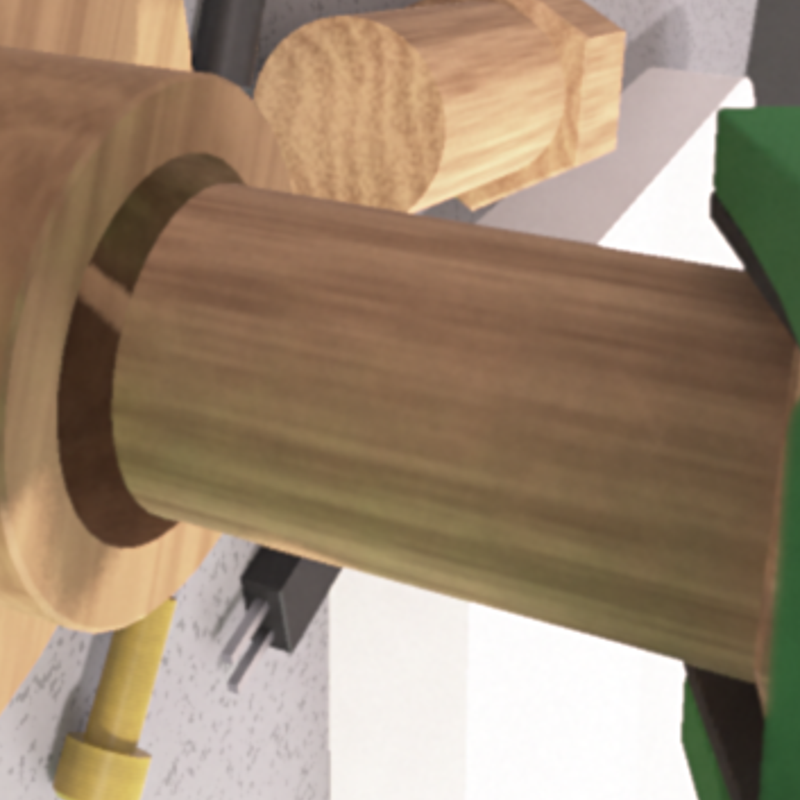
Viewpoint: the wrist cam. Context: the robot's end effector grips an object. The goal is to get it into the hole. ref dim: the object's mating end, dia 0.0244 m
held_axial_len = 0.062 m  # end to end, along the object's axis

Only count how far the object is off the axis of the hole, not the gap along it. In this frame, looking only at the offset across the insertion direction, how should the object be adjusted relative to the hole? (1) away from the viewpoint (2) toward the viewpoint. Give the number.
2
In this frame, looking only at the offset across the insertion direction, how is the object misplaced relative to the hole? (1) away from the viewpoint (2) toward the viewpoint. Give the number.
1
